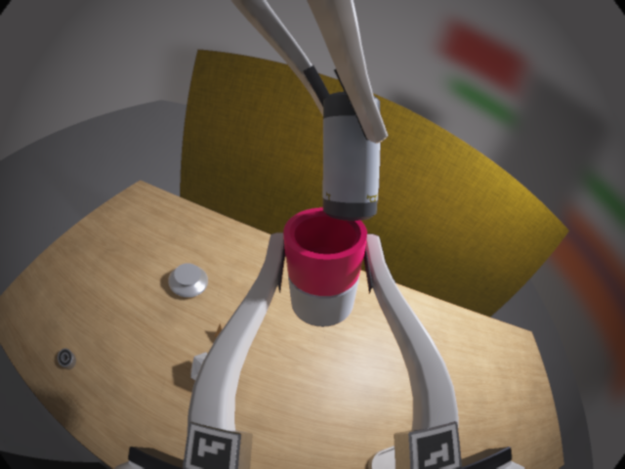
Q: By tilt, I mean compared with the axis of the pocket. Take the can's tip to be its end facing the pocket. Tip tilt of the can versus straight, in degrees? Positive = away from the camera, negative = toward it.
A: -19°

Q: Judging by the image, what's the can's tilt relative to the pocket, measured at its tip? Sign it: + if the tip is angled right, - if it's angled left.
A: 2°

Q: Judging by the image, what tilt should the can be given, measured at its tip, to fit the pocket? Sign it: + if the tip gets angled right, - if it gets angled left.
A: -2°

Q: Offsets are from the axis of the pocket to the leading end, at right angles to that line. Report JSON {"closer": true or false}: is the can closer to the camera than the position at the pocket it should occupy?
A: {"closer": false}

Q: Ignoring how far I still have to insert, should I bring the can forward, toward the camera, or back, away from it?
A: I should bring it forward.

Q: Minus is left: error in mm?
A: 10.4 mm

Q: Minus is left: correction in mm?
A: -10.4 mm
